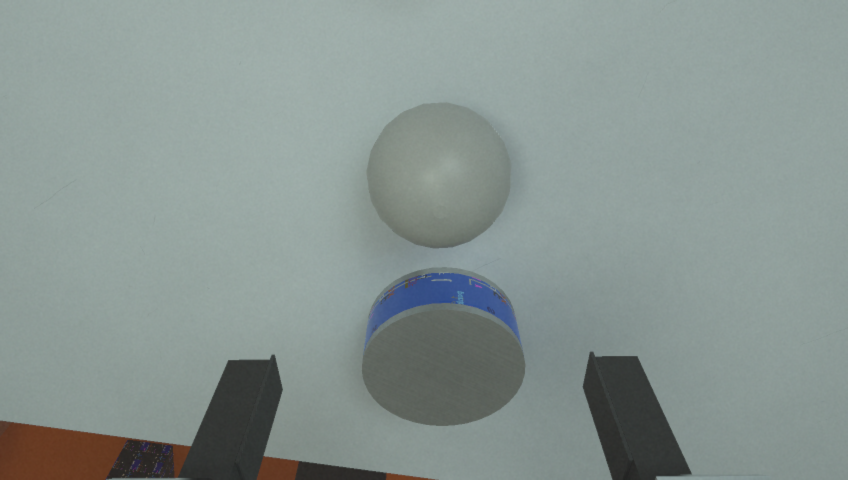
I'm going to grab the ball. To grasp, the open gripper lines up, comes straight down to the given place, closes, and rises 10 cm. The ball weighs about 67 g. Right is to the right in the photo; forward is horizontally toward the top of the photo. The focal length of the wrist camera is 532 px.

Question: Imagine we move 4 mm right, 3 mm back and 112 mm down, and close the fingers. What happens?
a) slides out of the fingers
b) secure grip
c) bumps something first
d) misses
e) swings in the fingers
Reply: b

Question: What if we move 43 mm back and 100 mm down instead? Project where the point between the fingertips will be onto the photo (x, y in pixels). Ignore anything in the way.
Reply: (429, 272)
